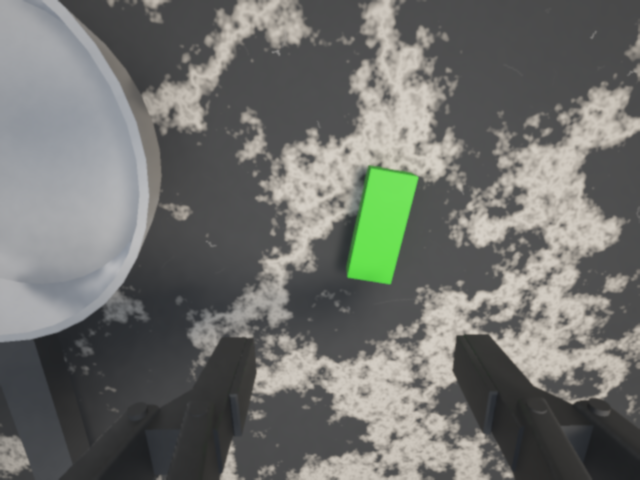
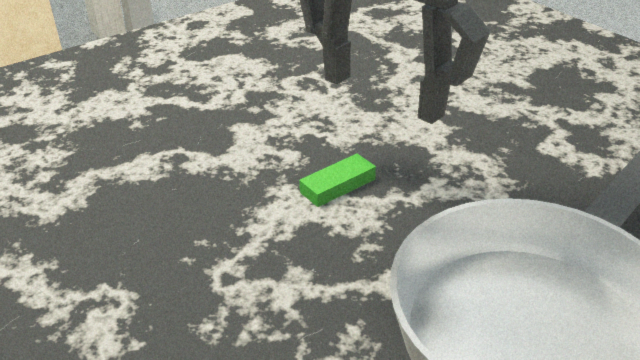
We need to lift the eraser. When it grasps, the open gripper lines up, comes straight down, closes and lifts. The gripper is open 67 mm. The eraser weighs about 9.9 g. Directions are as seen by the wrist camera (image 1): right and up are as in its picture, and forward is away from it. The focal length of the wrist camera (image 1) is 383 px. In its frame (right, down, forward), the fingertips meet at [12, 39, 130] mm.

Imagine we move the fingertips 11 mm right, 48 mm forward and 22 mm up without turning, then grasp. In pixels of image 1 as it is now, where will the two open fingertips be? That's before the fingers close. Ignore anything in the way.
[297, 277] and [442, 275]

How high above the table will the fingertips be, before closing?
15 mm

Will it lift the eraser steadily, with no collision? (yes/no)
no
